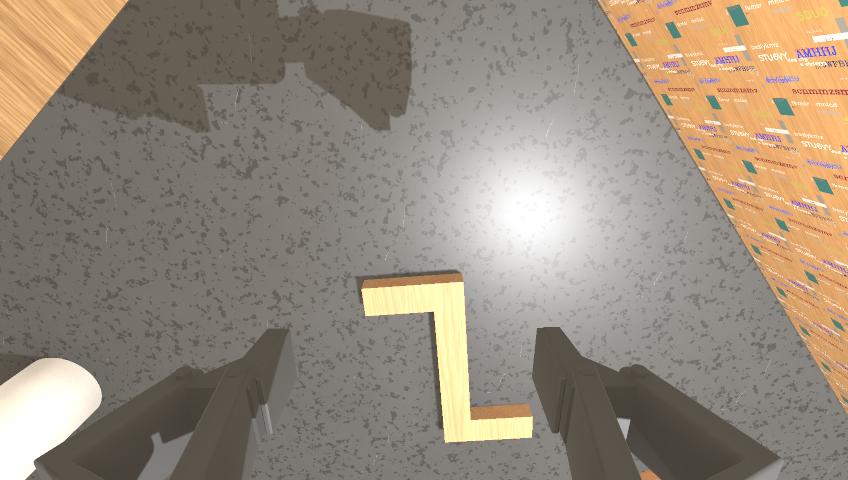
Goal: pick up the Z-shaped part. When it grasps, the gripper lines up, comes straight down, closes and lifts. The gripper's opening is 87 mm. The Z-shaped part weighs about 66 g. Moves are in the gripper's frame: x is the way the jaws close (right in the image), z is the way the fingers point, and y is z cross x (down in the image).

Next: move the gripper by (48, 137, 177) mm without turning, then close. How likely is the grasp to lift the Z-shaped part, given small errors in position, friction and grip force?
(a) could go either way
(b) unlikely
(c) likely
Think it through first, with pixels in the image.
Open fingertips: (427, 358) and (525, 357)
Their height above the table: 2 mm
Way in: clear.
The fingers overlap it by 13 mm from their tips.
Width at the pads: 24 mm
Once gripped, the pads press on it head-on.
Weight: about 66 g
Center of mass: (452, 363), 1 mm horizontally from the middle of where it's gripped
The pads can hold that.
Answer: c

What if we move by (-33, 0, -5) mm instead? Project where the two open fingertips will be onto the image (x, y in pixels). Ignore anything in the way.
(196, 363) and (443, 362)

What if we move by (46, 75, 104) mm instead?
(424, 350) and (555, 349)

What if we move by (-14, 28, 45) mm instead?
(300, 344) and (476, 343)

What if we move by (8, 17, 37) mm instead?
(340, 335) and (528, 334)

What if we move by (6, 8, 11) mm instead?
(318, 352) and (539, 351)

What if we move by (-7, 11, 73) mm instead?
(325, 286) and (486, 285)

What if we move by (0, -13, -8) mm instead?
(281, 335) and (543, 334)
